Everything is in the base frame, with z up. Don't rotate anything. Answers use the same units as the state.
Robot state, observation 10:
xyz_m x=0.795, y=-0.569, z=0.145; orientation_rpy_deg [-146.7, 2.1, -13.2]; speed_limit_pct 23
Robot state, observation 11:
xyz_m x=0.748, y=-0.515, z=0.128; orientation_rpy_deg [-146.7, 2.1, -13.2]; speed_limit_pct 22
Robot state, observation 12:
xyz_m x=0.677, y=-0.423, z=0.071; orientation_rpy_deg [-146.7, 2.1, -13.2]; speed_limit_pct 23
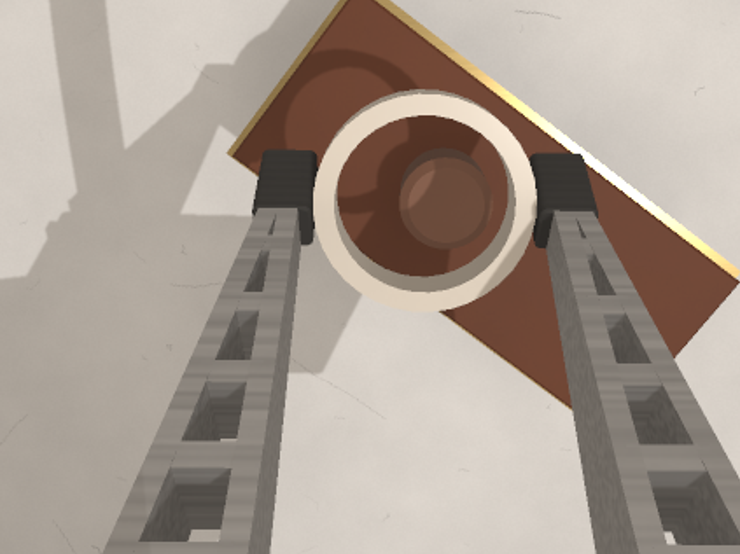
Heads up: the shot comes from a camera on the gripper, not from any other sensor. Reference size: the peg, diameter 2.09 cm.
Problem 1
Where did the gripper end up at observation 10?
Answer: x=0.795, y=-0.569, z=0.145
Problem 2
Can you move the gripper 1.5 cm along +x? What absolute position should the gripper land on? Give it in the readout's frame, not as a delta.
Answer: x=0.692, y=-0.423, z=0.071
